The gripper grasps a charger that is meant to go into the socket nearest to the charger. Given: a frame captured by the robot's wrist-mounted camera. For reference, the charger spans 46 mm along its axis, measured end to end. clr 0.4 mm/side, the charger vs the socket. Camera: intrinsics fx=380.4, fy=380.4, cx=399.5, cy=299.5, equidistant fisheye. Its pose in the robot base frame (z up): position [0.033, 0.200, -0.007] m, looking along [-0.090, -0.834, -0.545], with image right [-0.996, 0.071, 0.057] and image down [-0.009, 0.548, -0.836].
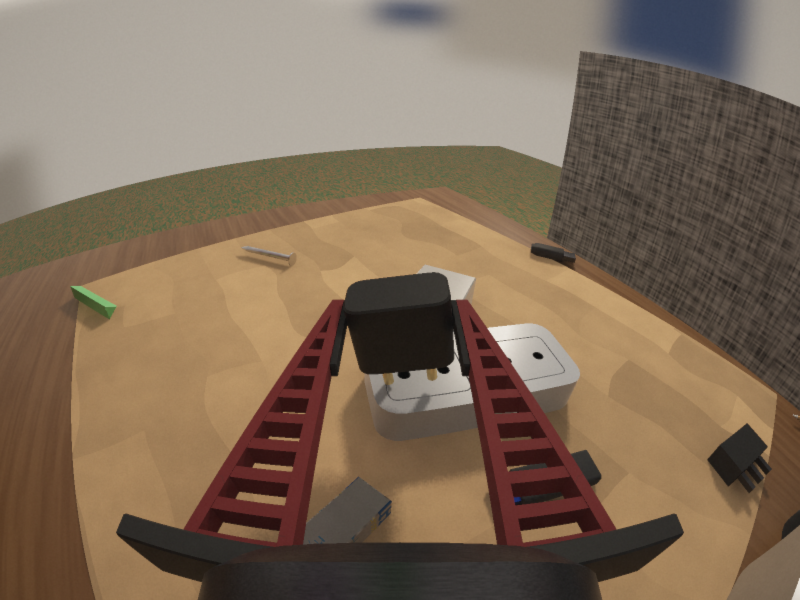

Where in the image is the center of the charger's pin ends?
(410, 380)

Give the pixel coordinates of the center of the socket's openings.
(423, 372)

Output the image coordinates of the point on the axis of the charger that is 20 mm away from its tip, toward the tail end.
(405, 345)

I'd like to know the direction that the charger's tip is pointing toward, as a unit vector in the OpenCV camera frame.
[0.13, 0.83, 0.54]

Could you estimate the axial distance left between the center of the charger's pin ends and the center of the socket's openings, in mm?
3.1

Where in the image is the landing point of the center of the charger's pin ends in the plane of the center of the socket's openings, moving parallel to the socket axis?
(410, 385)

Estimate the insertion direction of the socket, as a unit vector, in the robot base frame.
[0.00, 0.00, -1.00]

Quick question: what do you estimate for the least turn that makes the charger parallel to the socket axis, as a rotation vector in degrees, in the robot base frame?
[-1, -11, 0]

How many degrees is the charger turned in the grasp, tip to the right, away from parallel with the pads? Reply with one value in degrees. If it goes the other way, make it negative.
7.5

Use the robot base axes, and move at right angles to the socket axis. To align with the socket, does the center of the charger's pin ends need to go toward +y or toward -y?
-y

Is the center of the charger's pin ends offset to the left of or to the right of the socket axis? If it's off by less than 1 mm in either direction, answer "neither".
left

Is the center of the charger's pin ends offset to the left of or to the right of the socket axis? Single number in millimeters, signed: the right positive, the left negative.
-5.4

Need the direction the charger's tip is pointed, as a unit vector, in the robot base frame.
[-0.19, 0.01, -0.98]

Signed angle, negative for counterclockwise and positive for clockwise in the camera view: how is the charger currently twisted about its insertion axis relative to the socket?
12.5°

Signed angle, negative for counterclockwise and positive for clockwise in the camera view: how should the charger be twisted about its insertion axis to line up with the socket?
-12.5°

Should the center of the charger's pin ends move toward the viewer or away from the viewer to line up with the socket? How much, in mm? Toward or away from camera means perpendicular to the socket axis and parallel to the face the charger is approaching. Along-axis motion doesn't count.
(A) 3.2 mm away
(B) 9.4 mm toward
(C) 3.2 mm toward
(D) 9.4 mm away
D

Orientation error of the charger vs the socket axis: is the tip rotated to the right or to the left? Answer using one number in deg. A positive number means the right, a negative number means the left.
10.7

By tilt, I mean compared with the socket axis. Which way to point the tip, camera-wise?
Toward the camera.

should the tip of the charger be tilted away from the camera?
no
